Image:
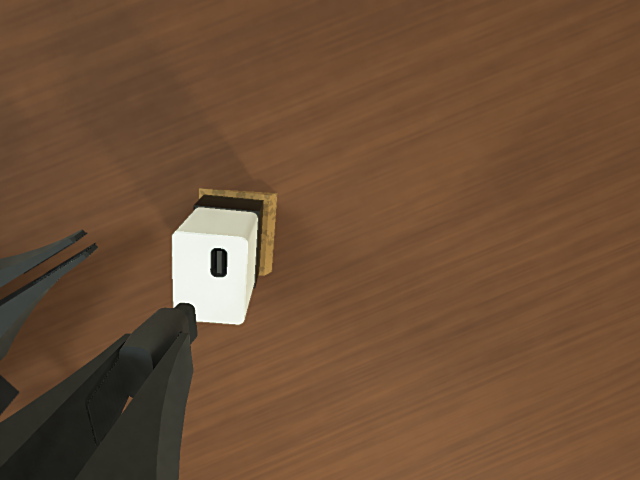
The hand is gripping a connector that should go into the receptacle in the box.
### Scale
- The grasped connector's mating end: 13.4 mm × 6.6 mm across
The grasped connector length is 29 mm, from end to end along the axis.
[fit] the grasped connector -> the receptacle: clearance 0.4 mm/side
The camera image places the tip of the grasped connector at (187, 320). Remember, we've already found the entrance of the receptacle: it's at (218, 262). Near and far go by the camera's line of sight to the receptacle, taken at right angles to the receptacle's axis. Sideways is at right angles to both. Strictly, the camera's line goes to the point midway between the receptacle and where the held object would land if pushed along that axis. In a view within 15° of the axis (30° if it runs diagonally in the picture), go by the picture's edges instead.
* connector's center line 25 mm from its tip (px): (146, 364)
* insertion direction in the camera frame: [-0.03, -0.36, 0.93]
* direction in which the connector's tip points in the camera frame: [0.14, -0.29, 0.95]
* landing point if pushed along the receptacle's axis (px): (216, 262)
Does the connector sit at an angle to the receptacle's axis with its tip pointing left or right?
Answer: right
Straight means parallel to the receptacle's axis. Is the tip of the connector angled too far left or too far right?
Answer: Too far right
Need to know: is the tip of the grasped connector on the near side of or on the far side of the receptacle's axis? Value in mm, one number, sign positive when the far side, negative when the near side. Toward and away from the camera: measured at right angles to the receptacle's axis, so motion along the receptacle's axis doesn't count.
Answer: 0
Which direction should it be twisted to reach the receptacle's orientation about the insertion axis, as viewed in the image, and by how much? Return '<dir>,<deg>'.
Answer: clockwise,6
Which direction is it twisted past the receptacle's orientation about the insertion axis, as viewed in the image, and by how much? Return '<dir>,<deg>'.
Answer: counterclockwise,6
